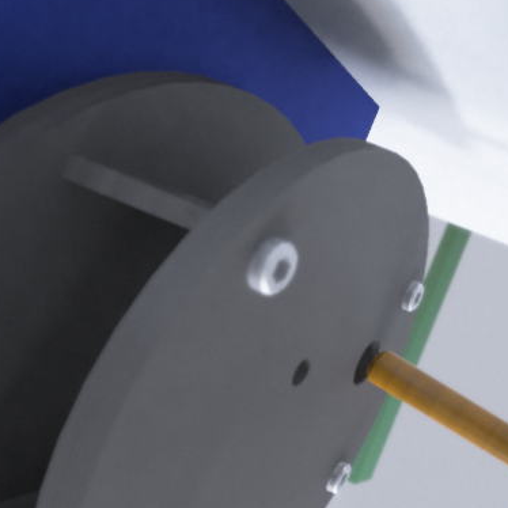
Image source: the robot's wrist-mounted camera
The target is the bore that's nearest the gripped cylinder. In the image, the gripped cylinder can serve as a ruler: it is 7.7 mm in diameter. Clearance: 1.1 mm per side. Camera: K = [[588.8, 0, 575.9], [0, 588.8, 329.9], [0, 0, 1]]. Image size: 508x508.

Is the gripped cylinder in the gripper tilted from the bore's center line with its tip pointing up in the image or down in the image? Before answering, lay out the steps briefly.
Tip at [374, 362]
30 mm back along its center line: [495, 435]
If it were straight, that would be at [504, 416]
The difference has a component of 22.2 px down in the image
At about 4.79 px/mm, that's 22.2 / 4.79 = 4.6 mm
Its back end leans asin(4.6 / 30) = 9° that way, so its tip points up in the image
Final answer: up

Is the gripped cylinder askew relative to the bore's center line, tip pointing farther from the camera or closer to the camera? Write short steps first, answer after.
If it were straight, the gripped cylinder would be seen about 73° from end-on
It's seen about 77° from end-on
Its back end leans 77 - 73 = 4° farther from the camera, so its tip points closer to the camera
Final answer: closer

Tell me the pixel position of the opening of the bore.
[366, 362]

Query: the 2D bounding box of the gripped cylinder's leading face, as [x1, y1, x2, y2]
[366, 352, 381, 373]

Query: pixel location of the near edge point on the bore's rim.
[359, 360]

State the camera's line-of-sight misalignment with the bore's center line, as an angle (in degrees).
73°

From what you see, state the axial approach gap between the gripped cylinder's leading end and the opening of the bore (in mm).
0.6 mm

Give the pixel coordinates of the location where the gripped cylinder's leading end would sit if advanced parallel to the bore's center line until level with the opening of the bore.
[371, 361]

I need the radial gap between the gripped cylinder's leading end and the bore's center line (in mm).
2.8 mm
